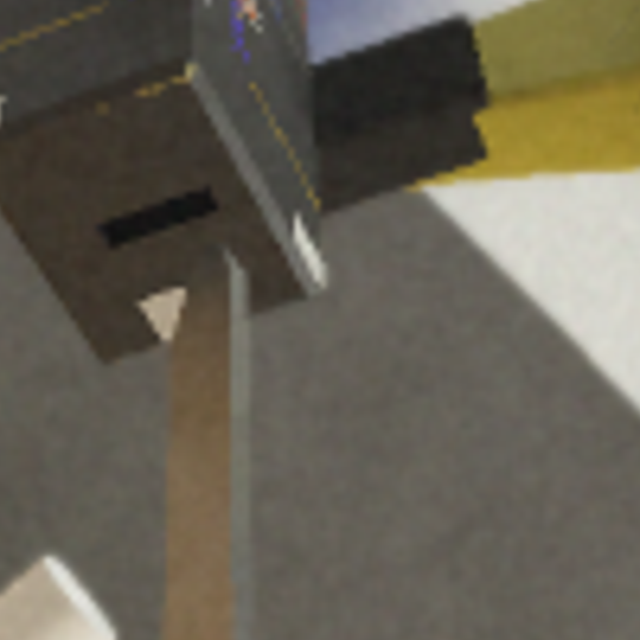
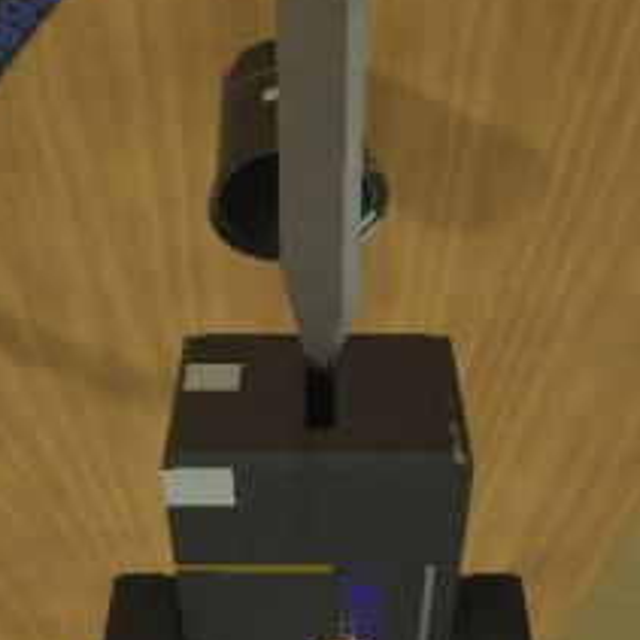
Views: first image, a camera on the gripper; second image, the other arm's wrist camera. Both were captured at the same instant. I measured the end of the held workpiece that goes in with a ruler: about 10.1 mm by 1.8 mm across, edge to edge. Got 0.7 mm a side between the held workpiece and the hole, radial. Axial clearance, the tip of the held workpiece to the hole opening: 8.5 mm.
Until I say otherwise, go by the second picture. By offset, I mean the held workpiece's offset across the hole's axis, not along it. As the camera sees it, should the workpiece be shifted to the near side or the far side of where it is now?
the far side

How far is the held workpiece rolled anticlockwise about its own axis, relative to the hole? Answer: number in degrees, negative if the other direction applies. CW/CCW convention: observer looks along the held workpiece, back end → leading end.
35

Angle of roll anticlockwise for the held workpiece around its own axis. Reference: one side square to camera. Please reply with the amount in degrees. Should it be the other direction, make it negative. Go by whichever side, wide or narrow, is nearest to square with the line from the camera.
35
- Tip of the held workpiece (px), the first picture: (208, 256)
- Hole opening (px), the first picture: (157, 217)
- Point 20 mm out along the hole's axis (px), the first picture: (154, 350)
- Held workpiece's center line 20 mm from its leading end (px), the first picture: (207, 397)
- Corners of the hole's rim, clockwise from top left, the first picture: (94, 225), (207, 186), (221, 210), (109, 249)
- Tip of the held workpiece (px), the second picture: (317, 357)
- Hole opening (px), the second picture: (320, 396)
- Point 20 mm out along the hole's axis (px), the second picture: (320, 229)
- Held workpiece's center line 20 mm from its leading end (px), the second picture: (318, 170)
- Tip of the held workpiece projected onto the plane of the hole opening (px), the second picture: (317, 425)
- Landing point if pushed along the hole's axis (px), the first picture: (208, 202)
